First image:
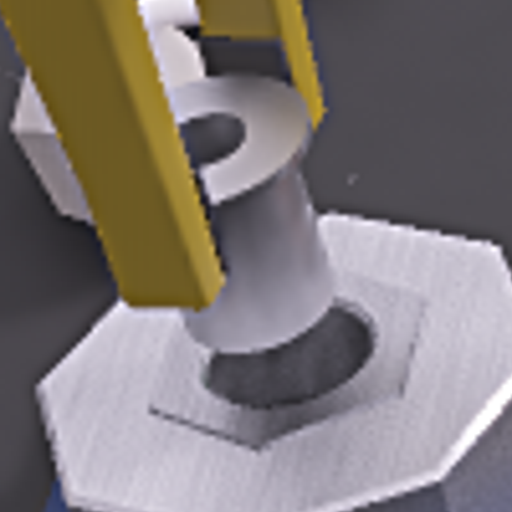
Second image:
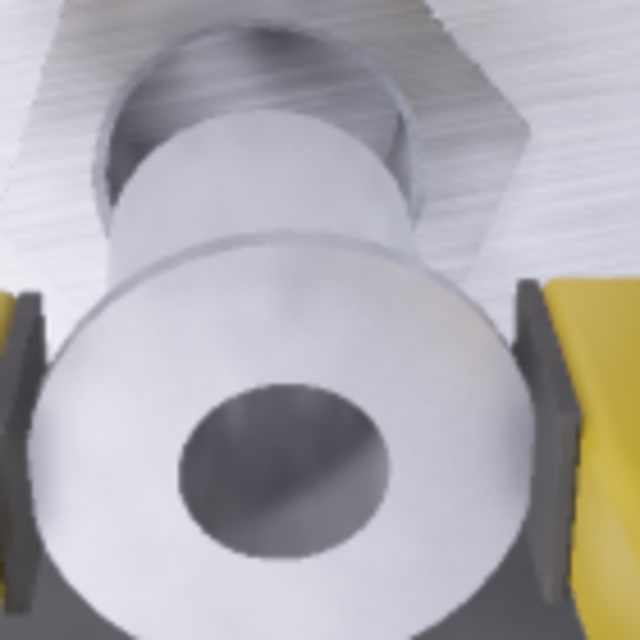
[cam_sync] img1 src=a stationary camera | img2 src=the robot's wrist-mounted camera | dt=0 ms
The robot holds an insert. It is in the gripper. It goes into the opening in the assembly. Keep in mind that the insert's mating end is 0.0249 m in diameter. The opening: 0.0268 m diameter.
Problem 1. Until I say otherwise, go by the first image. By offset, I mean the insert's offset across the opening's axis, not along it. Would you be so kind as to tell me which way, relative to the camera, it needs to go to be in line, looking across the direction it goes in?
Toward the camera

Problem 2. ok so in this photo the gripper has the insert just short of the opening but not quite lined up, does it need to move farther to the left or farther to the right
farther to the right

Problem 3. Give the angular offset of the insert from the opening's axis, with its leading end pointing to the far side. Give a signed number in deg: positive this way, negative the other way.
1.3

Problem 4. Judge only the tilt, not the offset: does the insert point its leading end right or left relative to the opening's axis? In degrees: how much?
right, 3.1 degrees

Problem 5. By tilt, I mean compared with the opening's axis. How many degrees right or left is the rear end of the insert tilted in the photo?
3.1° left.
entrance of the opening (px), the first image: (288, 350)
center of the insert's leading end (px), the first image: (260, 301)
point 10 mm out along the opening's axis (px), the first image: (274, 301)
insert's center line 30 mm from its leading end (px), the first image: (207, 153)
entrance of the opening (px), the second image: (259, 179)
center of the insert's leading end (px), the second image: (260, 251)
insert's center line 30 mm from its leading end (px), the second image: (281, 454)
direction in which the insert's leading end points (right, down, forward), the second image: [-0.11, -0.51, 0.86]
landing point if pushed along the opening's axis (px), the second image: (260, 203)
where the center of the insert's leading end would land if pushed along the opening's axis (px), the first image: (275, 350)
